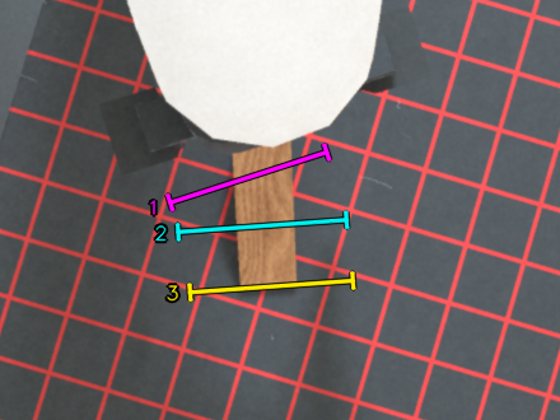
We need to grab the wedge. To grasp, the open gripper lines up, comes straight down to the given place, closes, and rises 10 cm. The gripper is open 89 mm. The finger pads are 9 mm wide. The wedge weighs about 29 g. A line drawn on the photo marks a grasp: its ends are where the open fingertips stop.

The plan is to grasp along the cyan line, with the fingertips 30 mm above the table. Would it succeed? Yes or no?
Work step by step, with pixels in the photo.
Open fingertips: [178, 232] and [346, 219]
Way in: clear.
Between the pads: nothing. They close 11 mm short of it.
Answer: No
